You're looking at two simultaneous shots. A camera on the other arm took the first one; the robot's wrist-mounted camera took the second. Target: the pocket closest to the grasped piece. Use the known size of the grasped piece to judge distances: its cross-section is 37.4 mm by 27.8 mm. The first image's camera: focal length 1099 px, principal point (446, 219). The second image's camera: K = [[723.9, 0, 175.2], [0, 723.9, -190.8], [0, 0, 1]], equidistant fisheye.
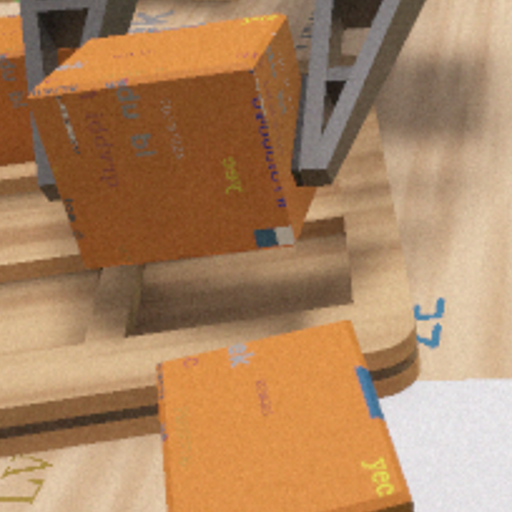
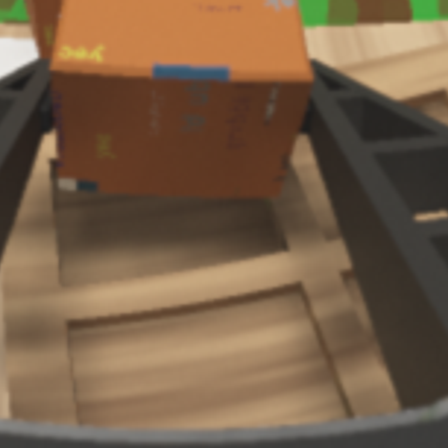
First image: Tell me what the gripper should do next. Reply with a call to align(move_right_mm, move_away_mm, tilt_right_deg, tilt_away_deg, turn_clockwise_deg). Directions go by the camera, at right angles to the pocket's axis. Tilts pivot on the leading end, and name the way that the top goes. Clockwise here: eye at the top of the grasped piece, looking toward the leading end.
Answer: align(3.5, 4.5, 3, -5, -11)
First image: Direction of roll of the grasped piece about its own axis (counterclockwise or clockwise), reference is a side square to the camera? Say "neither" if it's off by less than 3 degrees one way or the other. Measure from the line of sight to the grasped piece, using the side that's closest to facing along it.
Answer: Clockwise
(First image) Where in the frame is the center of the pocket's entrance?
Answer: (241, 272)
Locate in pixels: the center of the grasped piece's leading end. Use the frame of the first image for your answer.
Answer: (211, 222)
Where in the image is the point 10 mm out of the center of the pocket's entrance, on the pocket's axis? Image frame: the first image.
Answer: (232, 228)
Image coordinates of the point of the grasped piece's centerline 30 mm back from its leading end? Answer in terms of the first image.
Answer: (166, 65)
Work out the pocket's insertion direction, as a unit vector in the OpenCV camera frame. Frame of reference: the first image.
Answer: [0.09, 0.85, 0.51]
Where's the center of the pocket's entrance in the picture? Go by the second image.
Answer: (161, 205)
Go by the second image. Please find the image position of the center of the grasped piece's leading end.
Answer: (170, 136)
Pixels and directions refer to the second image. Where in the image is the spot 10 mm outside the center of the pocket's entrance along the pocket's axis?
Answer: (160, 174)
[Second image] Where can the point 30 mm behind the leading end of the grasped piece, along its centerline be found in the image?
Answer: (181, 21)
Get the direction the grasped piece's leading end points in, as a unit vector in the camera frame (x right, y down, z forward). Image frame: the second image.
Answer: [-0.07, 0.89, 0.45]
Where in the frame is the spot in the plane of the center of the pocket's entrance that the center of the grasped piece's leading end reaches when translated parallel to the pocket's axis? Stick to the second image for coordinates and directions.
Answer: (171, 184)
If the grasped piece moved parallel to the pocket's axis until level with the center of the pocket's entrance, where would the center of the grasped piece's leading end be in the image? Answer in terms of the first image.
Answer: (226, 289)
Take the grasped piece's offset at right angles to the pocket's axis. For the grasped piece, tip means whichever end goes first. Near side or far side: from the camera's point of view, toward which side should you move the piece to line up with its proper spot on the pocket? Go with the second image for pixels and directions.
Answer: Near side
